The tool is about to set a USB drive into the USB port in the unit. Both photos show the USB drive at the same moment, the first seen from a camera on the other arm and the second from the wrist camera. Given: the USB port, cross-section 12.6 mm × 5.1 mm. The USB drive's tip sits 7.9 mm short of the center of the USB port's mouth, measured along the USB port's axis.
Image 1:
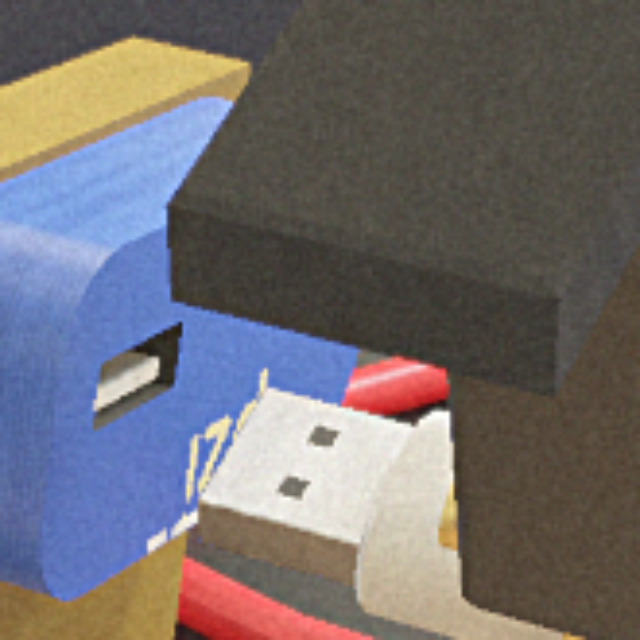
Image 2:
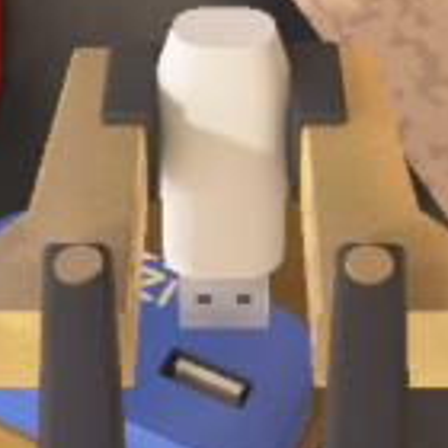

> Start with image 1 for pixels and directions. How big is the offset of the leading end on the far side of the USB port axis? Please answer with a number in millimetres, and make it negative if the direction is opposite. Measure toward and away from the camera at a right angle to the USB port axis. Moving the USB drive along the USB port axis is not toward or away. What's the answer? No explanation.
+2

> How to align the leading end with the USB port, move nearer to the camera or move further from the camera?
nearer

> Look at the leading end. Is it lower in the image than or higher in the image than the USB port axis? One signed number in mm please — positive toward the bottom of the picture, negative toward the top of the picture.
+4

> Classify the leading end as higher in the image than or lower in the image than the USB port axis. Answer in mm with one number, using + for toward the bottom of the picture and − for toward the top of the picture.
+4

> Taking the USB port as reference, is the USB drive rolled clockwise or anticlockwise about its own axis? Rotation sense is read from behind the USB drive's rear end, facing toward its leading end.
anticlockwise

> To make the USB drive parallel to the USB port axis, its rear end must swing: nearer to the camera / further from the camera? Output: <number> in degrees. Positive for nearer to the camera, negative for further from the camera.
+4

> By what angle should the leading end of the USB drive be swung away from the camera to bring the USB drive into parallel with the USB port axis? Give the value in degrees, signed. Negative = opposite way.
+4
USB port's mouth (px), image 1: (138, 375)
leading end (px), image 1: (231, 464)
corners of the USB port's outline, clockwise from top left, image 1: (100, 363), (183, 319), (174, 387), (91, 433)
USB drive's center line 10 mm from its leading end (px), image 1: (368, 501)
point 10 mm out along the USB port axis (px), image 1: (268, 411)
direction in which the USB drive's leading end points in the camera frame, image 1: [-0.86, -0.27, 0.43]
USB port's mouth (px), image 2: (206, 377)
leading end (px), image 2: (224, 315)
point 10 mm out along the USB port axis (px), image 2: (210, 329)
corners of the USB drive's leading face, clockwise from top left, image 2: (179, 302), (268, 302), (269, 328), (178, 328)
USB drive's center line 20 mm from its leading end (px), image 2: (224, 205)
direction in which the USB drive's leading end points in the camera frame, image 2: [0.00, 0.86, 0.51]
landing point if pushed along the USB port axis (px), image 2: (220, 352)
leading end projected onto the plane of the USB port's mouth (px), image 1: (130, 435)

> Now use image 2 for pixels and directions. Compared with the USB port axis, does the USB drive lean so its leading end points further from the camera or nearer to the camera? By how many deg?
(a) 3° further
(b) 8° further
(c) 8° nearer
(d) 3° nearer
d

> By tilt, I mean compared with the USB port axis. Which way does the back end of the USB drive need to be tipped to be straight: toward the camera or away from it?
The back end needs to be tipped toward the camera.
